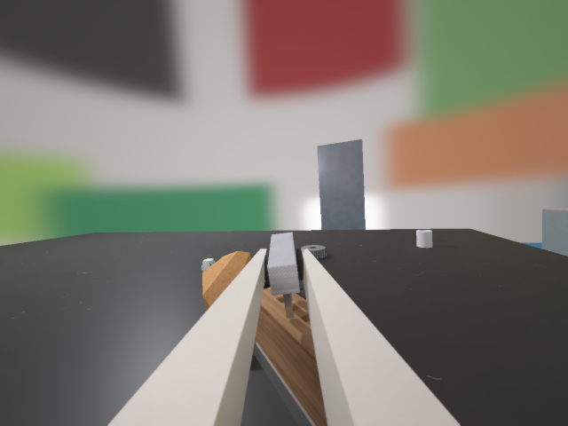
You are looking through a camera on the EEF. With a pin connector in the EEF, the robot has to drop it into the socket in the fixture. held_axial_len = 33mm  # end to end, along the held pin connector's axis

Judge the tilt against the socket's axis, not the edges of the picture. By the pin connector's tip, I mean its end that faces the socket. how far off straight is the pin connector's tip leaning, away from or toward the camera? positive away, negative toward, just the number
+13°

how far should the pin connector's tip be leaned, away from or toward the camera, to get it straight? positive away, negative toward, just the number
-13°

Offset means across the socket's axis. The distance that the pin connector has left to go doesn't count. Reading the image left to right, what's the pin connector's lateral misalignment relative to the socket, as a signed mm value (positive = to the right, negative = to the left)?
-2.6 mm

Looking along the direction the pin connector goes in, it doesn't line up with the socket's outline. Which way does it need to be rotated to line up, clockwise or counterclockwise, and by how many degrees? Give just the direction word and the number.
counterclockwise 32

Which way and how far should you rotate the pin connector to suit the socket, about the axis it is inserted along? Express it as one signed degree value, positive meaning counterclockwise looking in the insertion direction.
+32°

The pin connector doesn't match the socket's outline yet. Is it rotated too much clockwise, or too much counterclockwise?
It's rotated too much clockwise.

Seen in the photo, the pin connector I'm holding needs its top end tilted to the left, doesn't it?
No
